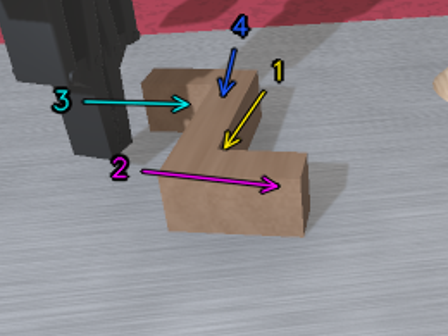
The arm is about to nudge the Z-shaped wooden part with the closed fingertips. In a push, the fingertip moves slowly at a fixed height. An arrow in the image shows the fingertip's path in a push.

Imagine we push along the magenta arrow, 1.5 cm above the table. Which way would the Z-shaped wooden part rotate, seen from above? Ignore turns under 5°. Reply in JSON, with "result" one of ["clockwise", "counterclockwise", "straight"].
{"result": "counterclockwise"}
